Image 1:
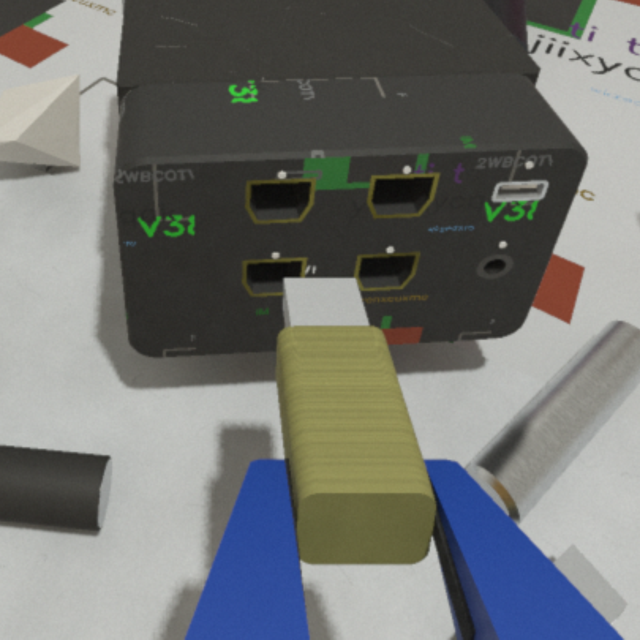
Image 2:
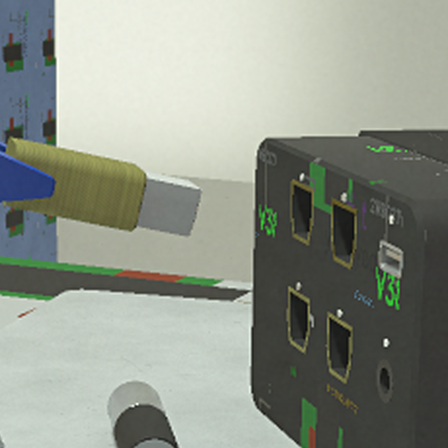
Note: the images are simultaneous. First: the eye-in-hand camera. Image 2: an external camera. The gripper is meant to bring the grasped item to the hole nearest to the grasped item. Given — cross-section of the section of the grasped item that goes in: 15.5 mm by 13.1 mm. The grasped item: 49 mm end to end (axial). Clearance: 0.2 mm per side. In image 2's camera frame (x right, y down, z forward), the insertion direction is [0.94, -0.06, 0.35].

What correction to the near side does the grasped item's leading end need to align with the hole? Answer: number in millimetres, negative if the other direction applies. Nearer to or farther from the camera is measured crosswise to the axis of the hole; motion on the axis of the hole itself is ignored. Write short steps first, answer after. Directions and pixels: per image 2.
Image 2: leading end at (190, 209), hole at (301, 212)
Image 1: leading end at (318, 301), hole at (279, 201)
Let g be the gap along the axis, d the offset away from image 2's camera, and s the offset downward in image 2
s ≈ -1.5 mm
In image 2 it looks 29.4 mm out along the axis: 0.94 g + 0.33 d = 29.4
In image 1 it looks 4.0 mm across the axis (right is positive): -1.0 d - 0.02 s = 4.0
Solving: g = 32.7 mm, d = -4.0 mm
Answer: -4.0
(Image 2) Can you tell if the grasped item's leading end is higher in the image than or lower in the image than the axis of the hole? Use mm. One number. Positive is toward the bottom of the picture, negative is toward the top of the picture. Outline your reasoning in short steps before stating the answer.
Leading end at (190, 209), hole at (301, 212)
Gap along the axis ≈ 32.4 mm
Pushed straight in, it lands at (306, 206)
Its miss has a component of 5.6 px toward the top of the picture
Scale that way ≈ 3.7 px/mm
Offset = 5.6 / 3.7 = 1.5 mm
Answer: -1.5
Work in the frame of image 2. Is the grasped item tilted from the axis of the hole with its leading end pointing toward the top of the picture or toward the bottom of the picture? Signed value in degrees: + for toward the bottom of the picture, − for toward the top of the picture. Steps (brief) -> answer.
Leading end at (190, 209)
30 mm back along its center line: (79, 186)
If it were straight, that would be at (78, 212)
The difference has a component of 26.0 px toward the top of the picture
At about 3.9 px/mm, that's 26.0 / 3.9 = 6.7 mm
Its back end leans asin(6.7 / 30) = 13° that way, so its leading end points toward the bottom of the picture
Answer: 13
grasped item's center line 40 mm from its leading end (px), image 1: (353, 474)
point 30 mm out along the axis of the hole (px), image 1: (299, 299)
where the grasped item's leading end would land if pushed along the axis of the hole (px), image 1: (293, 194)
